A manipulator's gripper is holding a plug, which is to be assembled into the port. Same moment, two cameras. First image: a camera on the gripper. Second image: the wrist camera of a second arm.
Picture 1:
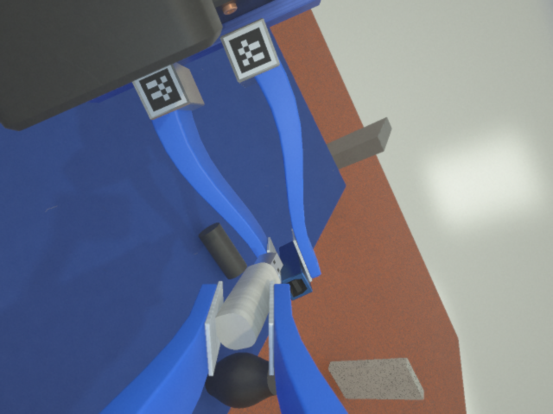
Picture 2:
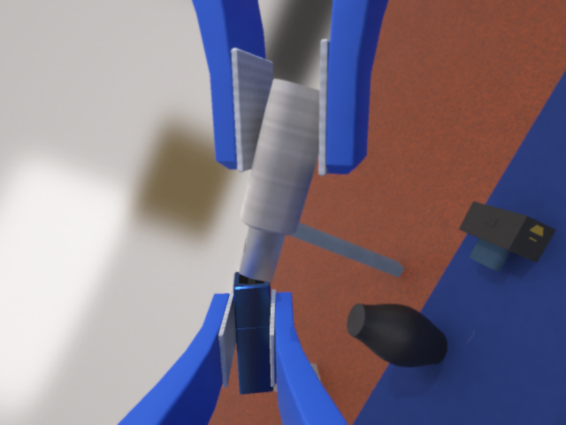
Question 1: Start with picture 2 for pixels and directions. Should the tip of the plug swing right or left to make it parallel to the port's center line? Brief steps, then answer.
Tip at x=255, y=271
30 mm back along its center line: x=290, y=139
If it were straight, that would be at x=249, y=134
The difference has a component of 39.5 px right
At about 4.96 px/mm, that's 39.5 / 4.96 = 8.0 mm
Its tail end leans asin(8.0 / 30) = 15° that way, so its tip points left
Final answer: Right
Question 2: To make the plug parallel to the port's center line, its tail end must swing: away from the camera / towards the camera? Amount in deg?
5 deg away
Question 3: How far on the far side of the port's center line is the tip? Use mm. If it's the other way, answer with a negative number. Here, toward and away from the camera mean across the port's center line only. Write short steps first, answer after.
Picture 2: tip at x=255, y=271, port at x=251, y=278
Picture 1: tip at x=271, y=261, port at x=297, y=287
Let g be the gap along the axis, d the offset away from picture 2's camera, and s the offset to the right in picture 2
s ≈ 1.0 mm
In picture 2 it looks 1.4 mm out along the axis: 0.91 g + 0.42 d = 1.4
In picture 1 it looks -11.1 mm out along the axis: 0.53 g + 0.8 d + 0.28 s = -11.1
Solving: g = 11.7 mm, d = -22.0 mm
Final answer: -22.0
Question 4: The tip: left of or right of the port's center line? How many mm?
1.0 mm right
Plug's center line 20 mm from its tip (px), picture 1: x=255, y=290
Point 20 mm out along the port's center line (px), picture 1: x=301, y=315
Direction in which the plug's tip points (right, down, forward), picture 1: [0.26, -0.35, 0.90]
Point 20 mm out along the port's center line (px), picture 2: x=248, y=213
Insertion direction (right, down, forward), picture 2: [0.02, 0.97, 0.24]
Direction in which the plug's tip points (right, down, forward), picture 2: [-0.26, 0.92, 0.29]
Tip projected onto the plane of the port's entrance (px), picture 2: x=257, y=318
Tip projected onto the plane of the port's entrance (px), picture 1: x=271, y=247
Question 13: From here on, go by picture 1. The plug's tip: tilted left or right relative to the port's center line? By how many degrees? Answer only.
16 deg right
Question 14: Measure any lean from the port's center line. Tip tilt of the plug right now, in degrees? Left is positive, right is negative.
-16°
